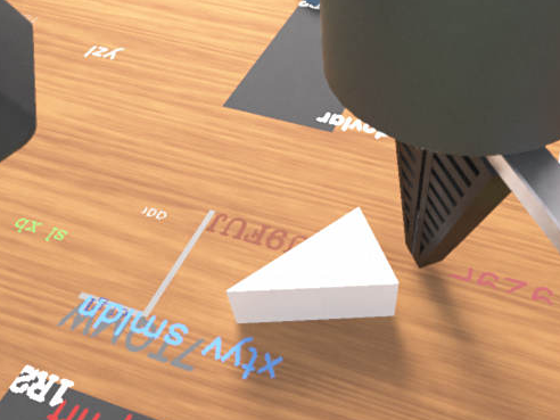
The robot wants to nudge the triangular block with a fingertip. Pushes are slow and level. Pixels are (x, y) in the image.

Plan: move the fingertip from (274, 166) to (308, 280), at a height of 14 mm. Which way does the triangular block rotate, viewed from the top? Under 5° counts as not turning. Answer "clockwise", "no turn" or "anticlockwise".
anticlockwise

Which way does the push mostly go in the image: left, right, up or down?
down
